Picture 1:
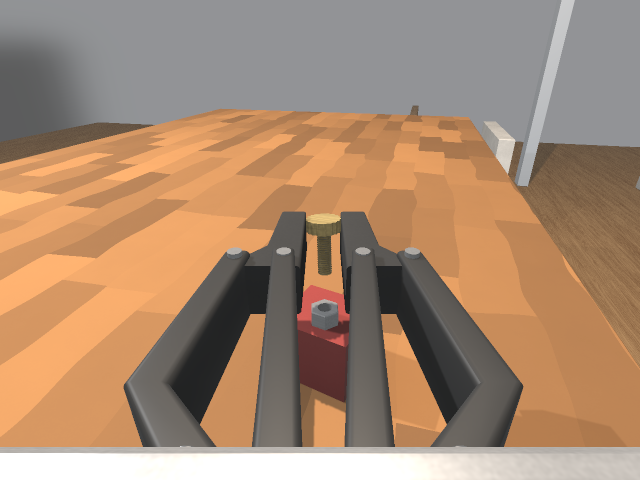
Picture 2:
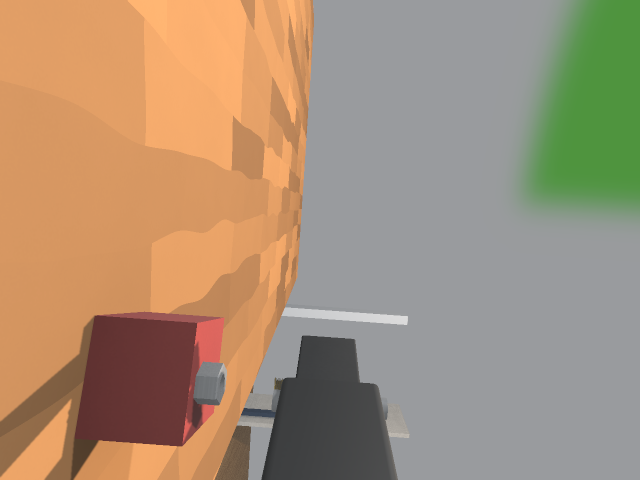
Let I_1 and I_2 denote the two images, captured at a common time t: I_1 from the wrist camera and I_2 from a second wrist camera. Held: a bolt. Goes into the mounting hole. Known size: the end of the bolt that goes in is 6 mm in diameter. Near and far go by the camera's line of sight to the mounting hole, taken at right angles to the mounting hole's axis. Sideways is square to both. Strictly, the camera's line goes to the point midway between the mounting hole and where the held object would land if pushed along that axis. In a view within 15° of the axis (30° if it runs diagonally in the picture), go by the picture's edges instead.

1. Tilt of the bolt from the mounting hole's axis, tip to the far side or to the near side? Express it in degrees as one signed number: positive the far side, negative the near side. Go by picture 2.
-3

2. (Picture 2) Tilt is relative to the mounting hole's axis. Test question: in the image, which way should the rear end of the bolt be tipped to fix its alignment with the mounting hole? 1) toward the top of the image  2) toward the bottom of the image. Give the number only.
2

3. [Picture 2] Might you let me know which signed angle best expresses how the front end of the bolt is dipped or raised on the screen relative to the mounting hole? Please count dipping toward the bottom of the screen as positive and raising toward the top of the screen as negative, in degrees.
+5°
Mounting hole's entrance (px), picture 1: [324, 307]
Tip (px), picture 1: [325, 272]
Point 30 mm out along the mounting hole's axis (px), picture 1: [324, 247]
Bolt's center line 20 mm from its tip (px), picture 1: [323, 228]
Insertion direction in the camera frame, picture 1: [0.00, 0.90, 0.44]
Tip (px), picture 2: [274, 386]
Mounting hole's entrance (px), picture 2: [222, 384]
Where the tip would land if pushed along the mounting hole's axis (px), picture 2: [222, 382]
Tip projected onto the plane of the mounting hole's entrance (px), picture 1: [324, 306]
